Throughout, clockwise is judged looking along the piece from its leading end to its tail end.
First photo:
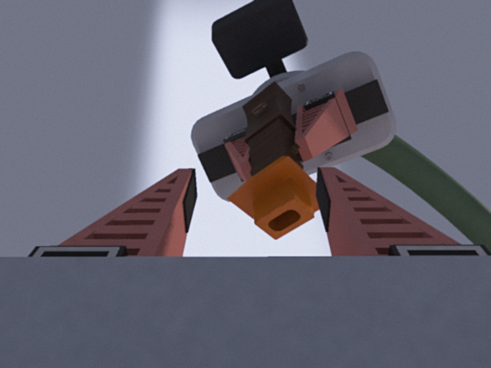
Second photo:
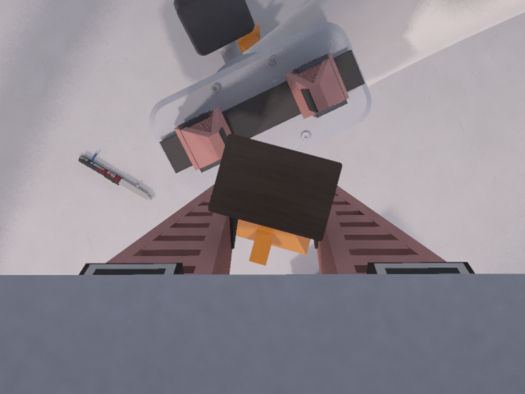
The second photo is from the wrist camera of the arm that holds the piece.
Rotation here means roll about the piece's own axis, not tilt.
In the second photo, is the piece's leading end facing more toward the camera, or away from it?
away

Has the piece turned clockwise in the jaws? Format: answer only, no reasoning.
no
